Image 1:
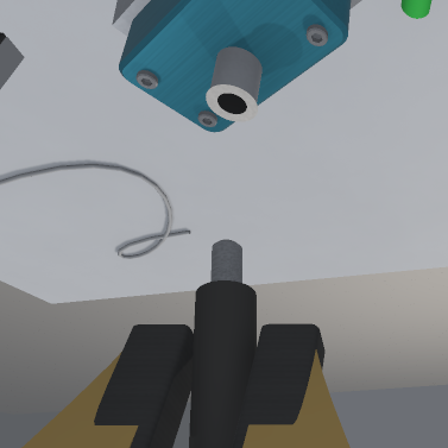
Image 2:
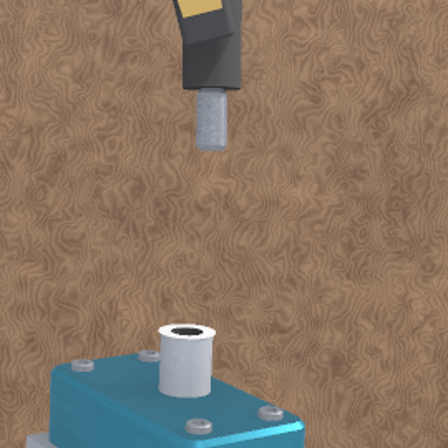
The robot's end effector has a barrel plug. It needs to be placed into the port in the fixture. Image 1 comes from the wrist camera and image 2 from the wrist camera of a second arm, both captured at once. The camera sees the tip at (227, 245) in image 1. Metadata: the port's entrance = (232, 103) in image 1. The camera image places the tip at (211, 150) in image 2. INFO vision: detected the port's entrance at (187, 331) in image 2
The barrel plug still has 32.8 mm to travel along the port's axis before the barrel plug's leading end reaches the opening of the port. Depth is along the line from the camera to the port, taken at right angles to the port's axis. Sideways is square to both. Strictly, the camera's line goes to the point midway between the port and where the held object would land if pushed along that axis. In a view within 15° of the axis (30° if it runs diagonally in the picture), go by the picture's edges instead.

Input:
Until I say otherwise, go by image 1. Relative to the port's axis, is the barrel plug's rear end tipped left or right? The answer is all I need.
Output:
right

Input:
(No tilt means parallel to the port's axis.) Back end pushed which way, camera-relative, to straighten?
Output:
Away from the camera.

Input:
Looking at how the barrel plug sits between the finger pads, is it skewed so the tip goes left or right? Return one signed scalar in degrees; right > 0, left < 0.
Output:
-8.2

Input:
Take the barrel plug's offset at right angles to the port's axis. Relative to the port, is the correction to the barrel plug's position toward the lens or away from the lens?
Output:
Toward the lens

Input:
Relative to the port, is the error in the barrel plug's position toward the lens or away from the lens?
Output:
Away from the lens

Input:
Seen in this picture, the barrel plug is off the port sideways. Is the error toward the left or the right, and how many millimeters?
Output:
Toward the right, 3.8 mm

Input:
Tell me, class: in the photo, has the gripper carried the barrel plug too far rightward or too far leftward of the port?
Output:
It has carried it too far rightward.
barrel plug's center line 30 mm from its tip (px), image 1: (224, 392)
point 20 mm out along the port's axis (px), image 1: (217, 181)
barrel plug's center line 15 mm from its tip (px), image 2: (212, 66)
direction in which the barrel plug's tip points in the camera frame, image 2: [-0.01, 1.00, 0.05]
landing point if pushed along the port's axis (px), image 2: (203, 328)
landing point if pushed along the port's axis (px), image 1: (249, 113)

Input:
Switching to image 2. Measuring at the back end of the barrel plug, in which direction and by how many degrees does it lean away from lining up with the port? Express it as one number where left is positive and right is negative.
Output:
+2.3°

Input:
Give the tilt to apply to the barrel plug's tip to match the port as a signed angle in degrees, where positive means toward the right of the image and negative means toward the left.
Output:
-2.3°
